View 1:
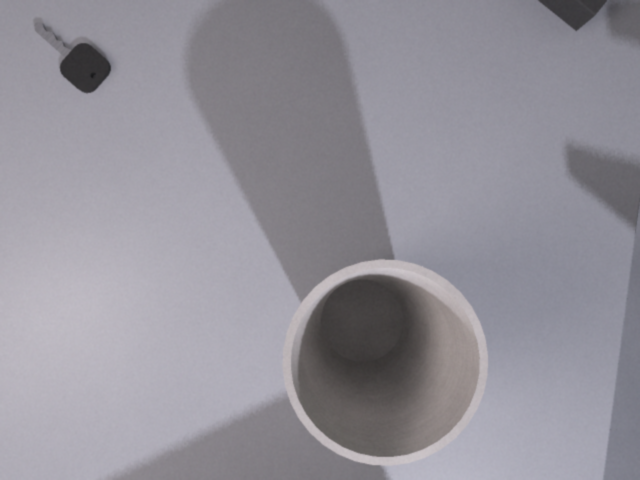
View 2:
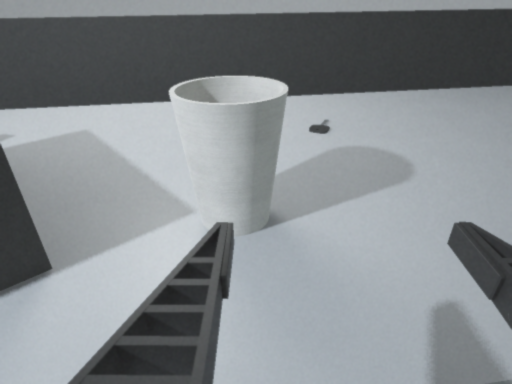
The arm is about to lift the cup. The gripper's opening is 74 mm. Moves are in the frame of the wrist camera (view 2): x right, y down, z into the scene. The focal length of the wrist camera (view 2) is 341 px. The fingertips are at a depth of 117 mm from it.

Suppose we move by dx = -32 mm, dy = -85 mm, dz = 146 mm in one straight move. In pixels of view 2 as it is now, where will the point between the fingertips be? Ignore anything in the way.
(252, 100)

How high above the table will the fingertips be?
102 mm

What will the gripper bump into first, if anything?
The cup
